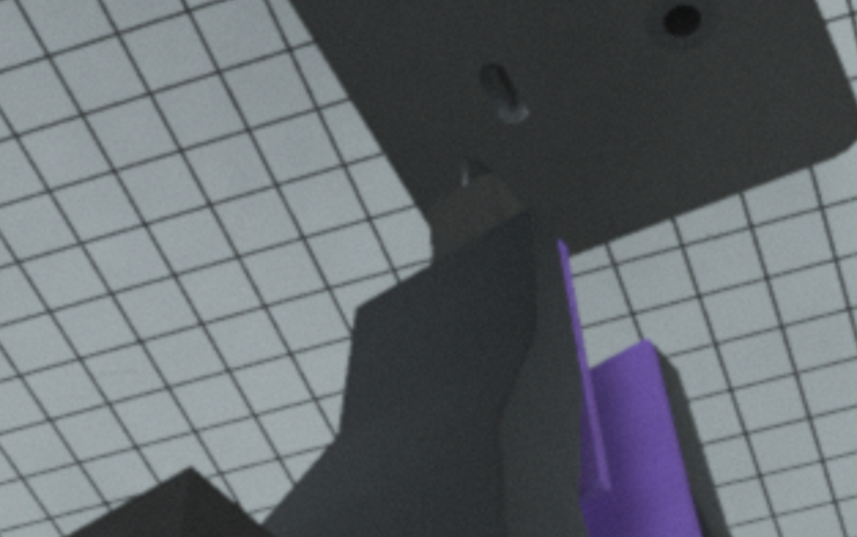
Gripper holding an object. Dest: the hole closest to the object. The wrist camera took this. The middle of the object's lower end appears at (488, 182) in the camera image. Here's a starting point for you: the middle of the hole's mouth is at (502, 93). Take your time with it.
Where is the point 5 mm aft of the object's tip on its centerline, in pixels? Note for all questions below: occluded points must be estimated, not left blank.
(492, 212)

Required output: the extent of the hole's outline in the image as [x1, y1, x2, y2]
[478, 63, 526, 123]

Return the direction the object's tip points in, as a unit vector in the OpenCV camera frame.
[0.00, -0.47, 0.88]

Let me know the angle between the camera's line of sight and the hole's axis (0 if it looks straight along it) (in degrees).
35

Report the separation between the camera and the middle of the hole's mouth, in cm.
15.7 cm

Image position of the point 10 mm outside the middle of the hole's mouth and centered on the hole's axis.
(510, 146)

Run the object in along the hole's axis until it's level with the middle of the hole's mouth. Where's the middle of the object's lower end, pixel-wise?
(479, 109)

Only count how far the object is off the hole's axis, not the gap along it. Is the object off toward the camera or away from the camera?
away from the camera

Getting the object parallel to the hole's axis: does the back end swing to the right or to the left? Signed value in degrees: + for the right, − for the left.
0

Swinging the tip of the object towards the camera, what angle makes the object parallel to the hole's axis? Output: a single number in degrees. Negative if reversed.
0

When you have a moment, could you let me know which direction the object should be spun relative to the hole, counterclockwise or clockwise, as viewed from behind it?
Clockwise

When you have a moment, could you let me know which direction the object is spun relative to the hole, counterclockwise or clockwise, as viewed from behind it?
Counterclockwise
